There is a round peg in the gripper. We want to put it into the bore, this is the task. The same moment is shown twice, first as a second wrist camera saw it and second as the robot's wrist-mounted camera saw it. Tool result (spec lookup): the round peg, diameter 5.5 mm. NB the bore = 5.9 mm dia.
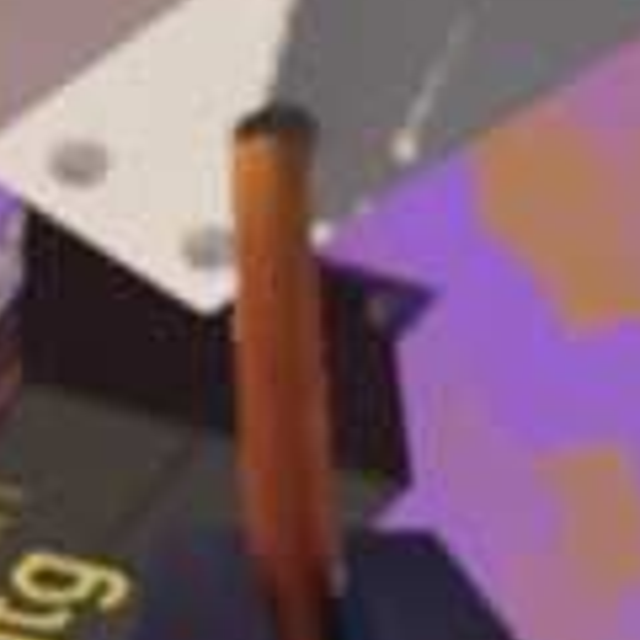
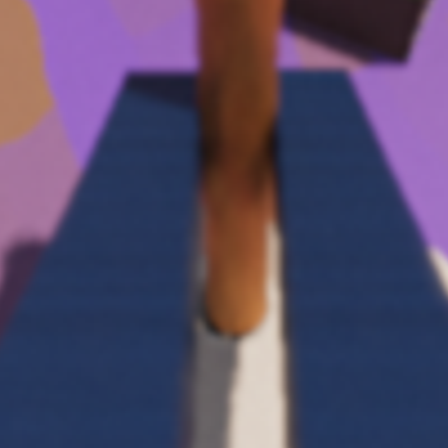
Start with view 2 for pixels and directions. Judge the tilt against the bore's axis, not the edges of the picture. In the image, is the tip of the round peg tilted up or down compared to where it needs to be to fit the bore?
down
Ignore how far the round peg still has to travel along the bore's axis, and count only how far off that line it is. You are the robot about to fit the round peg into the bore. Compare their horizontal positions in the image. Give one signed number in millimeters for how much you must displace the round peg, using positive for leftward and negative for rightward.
+1 mm
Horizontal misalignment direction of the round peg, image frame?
right
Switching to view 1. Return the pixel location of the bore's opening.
(275, 138)
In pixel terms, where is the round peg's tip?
(268, 159)
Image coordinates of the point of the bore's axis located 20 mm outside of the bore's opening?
(295, 380)
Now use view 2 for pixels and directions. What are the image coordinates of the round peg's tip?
(238, 304)
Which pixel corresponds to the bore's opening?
(231, 306)
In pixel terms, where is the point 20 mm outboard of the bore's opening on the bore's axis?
(229, 259)
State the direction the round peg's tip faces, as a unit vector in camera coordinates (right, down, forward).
[-0.01, 0.51, 0.86]
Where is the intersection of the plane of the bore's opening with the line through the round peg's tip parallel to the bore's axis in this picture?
(238, 308)
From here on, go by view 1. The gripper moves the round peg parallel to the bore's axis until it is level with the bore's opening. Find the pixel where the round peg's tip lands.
(266, 136)
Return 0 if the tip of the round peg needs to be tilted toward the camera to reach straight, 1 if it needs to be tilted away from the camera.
1
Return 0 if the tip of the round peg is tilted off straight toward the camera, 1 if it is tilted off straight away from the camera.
0
